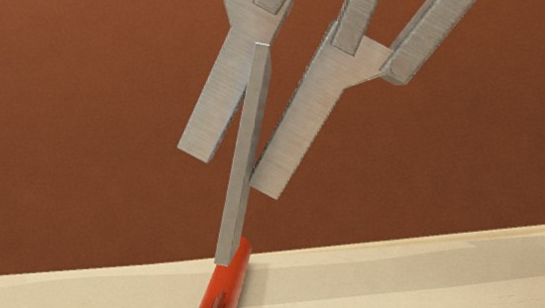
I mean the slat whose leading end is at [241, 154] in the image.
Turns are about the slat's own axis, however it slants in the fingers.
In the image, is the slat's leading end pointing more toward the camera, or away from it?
toward

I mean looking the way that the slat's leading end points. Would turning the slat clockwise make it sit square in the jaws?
no
